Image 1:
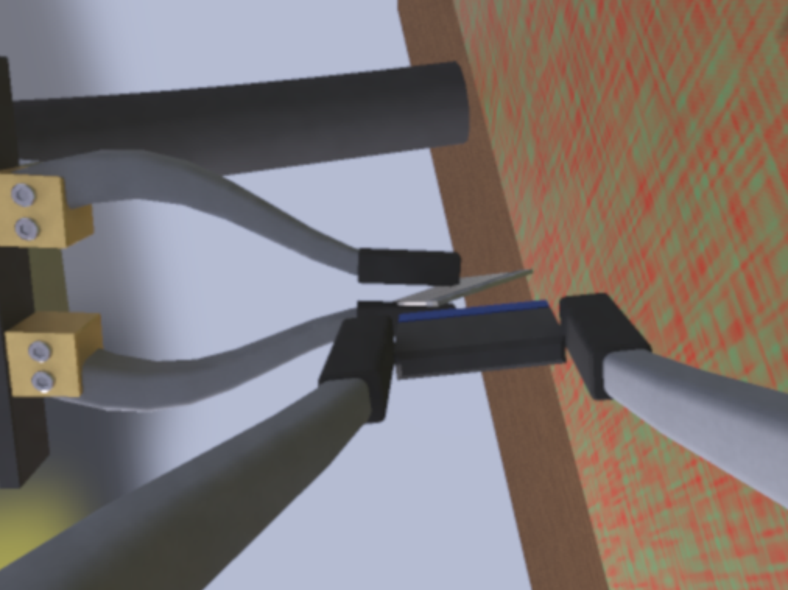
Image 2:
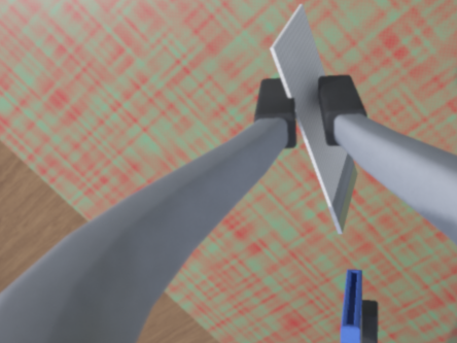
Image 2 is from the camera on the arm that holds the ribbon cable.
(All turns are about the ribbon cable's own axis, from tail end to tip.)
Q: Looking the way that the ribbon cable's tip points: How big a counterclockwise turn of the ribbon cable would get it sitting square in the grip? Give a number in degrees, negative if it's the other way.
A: 17
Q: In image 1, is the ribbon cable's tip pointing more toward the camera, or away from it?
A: Toward
